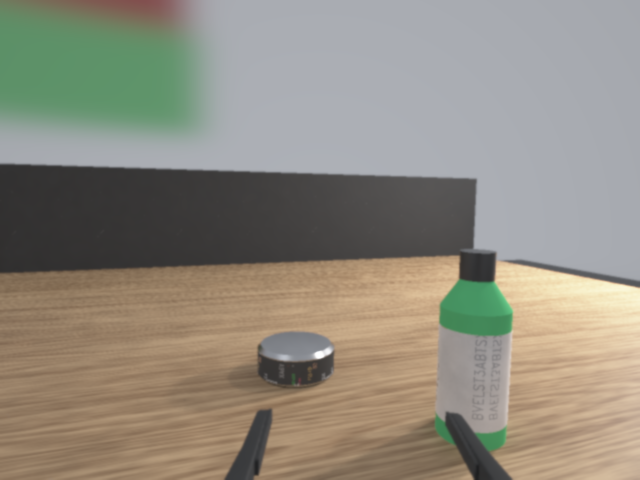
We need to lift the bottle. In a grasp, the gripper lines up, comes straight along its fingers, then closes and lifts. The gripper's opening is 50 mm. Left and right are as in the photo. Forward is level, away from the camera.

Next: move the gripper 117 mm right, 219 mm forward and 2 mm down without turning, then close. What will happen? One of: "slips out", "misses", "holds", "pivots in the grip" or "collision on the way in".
holds

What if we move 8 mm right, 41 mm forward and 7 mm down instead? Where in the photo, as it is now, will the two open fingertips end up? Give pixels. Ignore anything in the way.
(306, 378) and (434, 380)

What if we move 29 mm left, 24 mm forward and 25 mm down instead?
(197, 446) and (339, 448)

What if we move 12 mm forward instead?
(276, 395) and (433, 398)

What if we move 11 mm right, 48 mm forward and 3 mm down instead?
(312, 359) and (436, 361)

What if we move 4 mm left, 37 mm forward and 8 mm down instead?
(271, 383) and (402, 385)

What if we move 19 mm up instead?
(272, 352) and (447, 355)

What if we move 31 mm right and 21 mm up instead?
(379, 346) and (556, 348)

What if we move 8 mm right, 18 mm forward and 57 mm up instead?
(303, 215) and (459, 217)
